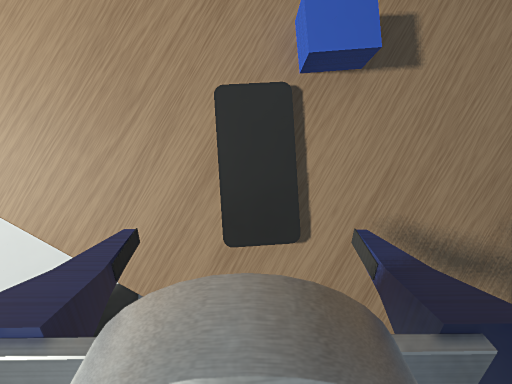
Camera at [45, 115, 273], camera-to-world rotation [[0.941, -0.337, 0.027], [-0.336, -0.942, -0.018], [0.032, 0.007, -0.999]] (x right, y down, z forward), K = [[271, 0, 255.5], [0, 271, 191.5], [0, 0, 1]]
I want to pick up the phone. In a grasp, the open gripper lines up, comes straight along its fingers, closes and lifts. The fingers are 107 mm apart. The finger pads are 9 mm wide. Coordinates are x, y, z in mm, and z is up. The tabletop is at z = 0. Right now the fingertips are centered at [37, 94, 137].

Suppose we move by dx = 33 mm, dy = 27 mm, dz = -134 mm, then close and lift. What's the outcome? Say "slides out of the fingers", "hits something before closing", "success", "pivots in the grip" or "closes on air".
success
